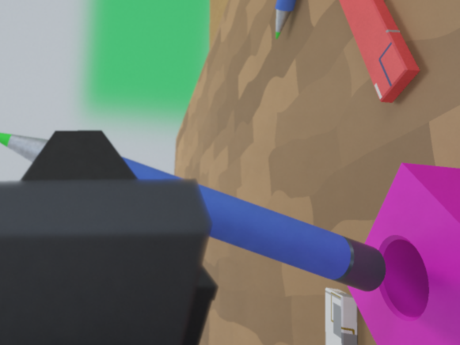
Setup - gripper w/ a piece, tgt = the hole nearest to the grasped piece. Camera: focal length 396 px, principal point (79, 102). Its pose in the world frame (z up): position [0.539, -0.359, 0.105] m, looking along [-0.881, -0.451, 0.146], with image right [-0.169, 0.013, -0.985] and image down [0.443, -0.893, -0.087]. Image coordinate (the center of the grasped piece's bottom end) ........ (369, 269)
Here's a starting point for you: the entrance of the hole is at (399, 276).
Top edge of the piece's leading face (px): (371, 250)
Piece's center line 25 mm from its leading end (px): (285, 239)
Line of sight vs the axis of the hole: 60°
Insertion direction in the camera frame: [0.99, 0.09, -0.15]
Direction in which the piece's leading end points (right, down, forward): [0.94, 0.34, 0.04]
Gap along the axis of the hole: 5.3 mm
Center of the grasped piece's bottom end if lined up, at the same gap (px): (377, 273)
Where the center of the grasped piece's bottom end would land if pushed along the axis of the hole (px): (390, 272)

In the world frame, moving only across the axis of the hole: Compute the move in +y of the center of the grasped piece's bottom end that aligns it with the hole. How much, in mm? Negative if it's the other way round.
2.0

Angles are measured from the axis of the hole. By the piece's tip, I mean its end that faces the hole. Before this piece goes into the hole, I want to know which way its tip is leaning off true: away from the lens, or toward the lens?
Away from the lens

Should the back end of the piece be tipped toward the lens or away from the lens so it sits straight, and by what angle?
Away from the lens, 15°

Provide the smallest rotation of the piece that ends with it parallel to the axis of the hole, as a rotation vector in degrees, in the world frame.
[18, -2, 0]

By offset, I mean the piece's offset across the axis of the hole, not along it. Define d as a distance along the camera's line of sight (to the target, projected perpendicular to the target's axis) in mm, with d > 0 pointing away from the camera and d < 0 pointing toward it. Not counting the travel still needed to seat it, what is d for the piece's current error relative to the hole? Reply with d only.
3.6

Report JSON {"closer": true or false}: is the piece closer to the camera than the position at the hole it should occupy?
{"closer": false}

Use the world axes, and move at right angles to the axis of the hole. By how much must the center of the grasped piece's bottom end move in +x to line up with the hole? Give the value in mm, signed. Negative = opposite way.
3.1

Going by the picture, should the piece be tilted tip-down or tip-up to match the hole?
tip-up

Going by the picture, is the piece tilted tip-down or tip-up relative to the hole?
tip-down
